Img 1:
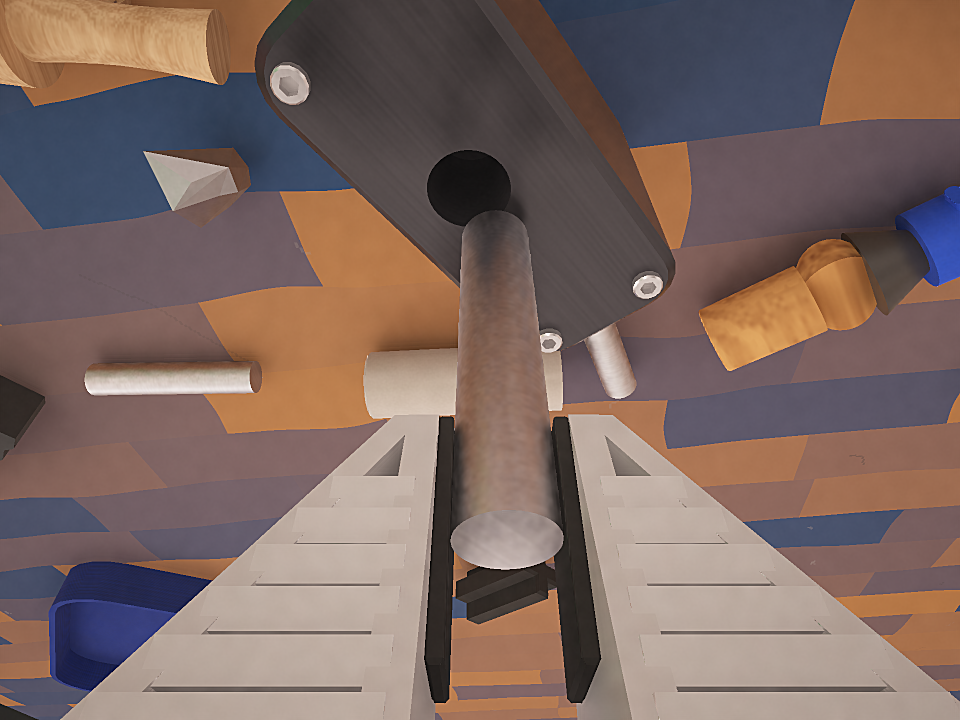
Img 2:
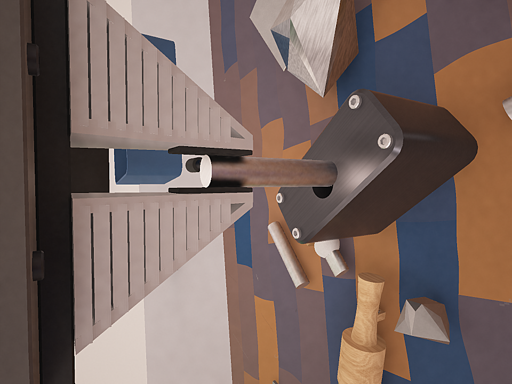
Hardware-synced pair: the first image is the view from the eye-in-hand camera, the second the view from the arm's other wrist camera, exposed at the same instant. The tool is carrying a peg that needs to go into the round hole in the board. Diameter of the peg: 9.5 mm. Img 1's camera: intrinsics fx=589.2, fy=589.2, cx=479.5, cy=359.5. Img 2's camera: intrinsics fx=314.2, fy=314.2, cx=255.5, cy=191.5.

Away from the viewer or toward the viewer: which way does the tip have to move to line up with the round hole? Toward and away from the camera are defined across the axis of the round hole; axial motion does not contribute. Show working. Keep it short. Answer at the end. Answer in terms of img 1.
Img 1: tip at [495, 240], round hole at [468, 190]
Img 2: tip at [328, 173], round hole at [322, 183]
Let g be the gap along the axis, d the offset away from img 1's camera, and s the offset to the right in img 1
s ≈ 3.6 mm
In img 1 it looks 6.7 mm out along the axis: 0.48 g + 0.88 d - 0.04 s = 6.7
In img 2 it looks -2.1 mm out along the axis: 0.72 g - 0.7 d = -2.1
Solving: g = 3.0 mm, d = 6.1 mm
Final answer: toward
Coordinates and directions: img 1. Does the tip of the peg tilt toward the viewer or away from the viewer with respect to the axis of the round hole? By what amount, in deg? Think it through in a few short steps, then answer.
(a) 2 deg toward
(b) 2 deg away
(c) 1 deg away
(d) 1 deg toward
If it were straight, the peg would be seen about 33° from end-on
It's seen about 31° from end-on
Its tail end leans 33 - 31 = 2° toward the viewer, so its tip points away from the viewer
Final answer: b
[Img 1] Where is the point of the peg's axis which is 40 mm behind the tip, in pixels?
[504, 468]
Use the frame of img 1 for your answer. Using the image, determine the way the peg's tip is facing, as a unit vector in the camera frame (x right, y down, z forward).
[0.00, -0.68, 0.73]
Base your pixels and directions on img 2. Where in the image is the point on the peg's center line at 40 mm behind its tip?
[229, 171]
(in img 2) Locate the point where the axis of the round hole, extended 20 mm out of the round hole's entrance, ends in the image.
[280, 183]
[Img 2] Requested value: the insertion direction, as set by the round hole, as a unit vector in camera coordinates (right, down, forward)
[0.85, -0.02, 0.53]
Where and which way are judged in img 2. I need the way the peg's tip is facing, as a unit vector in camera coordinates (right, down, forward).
[0.86, -0.01, 0.50]
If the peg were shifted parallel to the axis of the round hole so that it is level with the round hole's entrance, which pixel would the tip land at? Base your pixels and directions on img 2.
[334, 173]
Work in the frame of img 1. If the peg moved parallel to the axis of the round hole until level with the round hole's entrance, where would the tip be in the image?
[494, 228]
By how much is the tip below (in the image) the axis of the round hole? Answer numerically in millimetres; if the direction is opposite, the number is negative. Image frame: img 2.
-3.7
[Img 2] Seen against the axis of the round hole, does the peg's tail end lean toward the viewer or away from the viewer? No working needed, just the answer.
away
